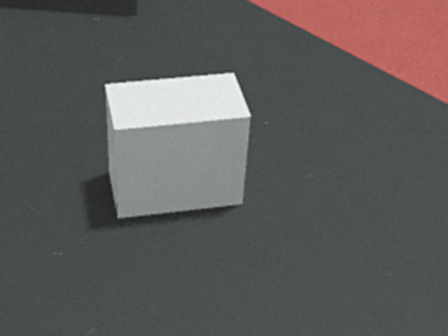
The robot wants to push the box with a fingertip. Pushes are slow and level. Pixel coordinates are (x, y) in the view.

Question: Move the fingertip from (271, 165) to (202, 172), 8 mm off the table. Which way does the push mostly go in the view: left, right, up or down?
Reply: left

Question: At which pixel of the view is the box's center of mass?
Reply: (175, 145)

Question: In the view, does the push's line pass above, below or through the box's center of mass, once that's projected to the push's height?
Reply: Through it

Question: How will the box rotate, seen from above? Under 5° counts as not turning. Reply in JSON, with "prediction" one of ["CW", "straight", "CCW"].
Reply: {"prediction": "straight"}
